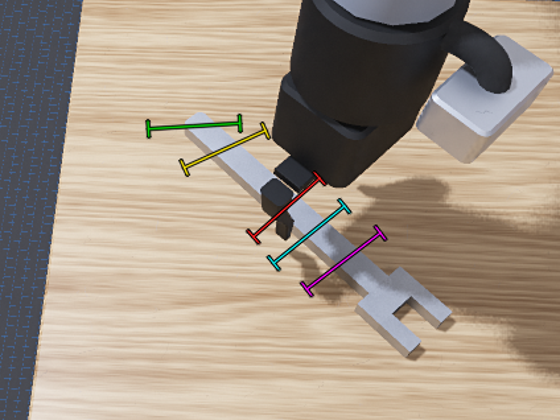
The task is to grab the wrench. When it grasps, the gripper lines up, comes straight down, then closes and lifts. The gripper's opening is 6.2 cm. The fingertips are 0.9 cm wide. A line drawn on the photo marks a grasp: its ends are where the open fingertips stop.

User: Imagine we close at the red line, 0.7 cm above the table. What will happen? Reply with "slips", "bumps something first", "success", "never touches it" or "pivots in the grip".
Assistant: success
